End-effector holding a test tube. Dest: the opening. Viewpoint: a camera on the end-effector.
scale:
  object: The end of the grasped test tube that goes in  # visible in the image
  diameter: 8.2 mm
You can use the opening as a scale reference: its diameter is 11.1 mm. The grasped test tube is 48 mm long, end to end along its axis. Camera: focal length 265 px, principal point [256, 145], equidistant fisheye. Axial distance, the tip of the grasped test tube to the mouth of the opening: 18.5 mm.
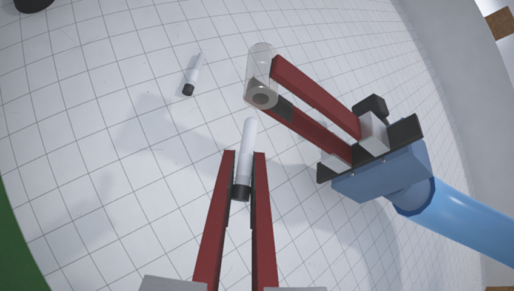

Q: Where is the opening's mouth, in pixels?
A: [260, 99]

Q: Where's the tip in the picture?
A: [252, 117]

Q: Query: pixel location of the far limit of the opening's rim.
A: [260, 104]

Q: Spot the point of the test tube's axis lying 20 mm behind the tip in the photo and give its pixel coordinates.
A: [247, 149]

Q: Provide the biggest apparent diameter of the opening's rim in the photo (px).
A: 17

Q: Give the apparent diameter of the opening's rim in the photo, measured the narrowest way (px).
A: 11

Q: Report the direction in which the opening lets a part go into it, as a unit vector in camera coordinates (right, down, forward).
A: [0.05, -0.85, 0.52]

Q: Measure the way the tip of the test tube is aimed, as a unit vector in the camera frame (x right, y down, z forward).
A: [0.13, -0.93, 0.34]

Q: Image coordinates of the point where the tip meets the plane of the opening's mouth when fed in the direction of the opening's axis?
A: [253, 94]

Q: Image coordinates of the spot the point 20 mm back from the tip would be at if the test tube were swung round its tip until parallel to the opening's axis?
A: [250, 147]

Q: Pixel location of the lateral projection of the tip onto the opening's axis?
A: [259, 122]

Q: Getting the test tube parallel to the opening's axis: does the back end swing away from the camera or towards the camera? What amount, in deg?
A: 12 deg towards

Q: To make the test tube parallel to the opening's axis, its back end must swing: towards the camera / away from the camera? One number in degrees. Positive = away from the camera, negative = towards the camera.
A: -12

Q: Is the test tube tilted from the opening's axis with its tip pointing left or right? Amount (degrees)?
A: 4 deg right

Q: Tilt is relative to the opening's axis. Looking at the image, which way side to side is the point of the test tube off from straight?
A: Right

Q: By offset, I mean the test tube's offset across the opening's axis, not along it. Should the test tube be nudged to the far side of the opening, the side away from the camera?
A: Yes

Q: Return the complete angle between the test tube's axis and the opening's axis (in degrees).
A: 12
